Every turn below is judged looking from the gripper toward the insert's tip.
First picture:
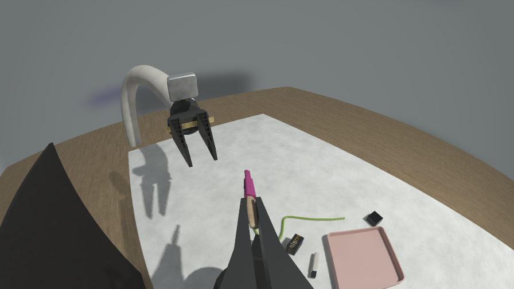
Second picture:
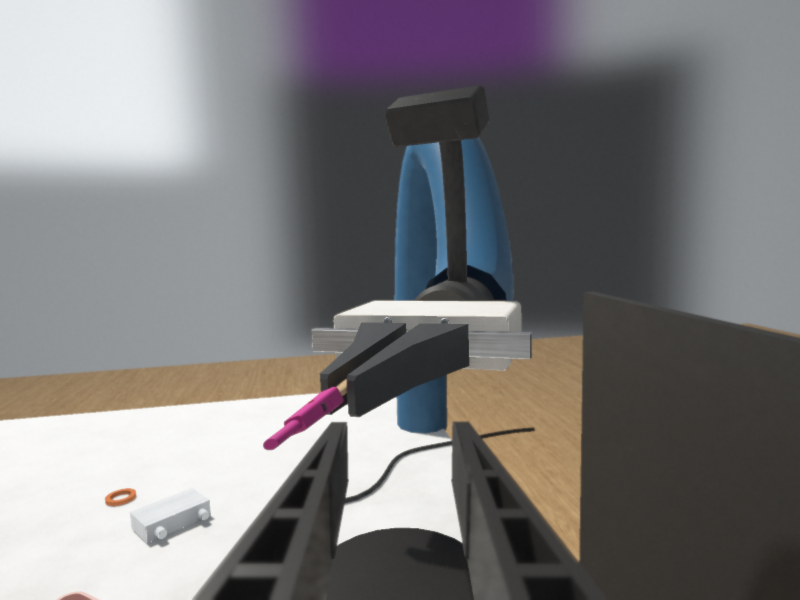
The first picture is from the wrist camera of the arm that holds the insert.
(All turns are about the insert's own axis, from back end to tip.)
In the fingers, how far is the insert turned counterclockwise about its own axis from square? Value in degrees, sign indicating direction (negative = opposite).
-24
